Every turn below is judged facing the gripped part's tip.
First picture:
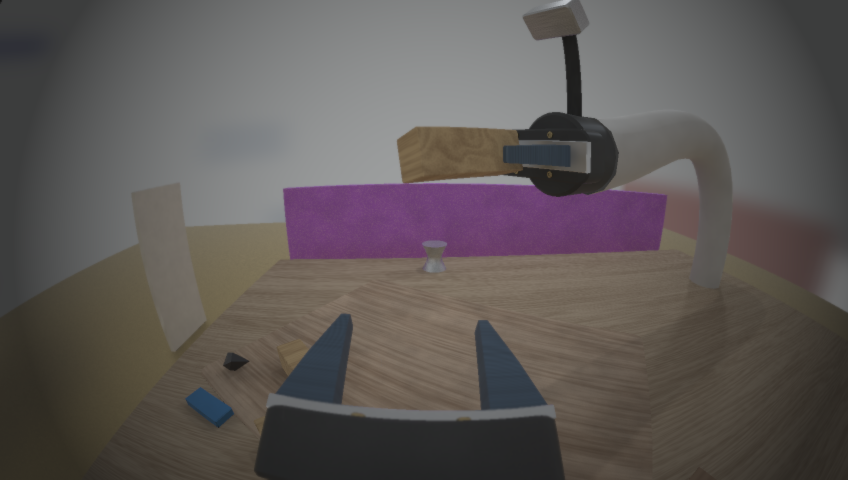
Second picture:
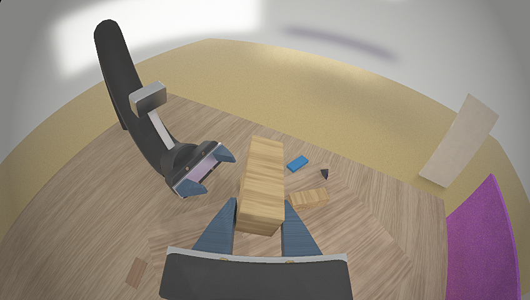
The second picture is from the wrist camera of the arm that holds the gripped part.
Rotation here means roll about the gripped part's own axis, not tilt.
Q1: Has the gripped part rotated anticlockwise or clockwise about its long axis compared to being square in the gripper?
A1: Anticlockwise
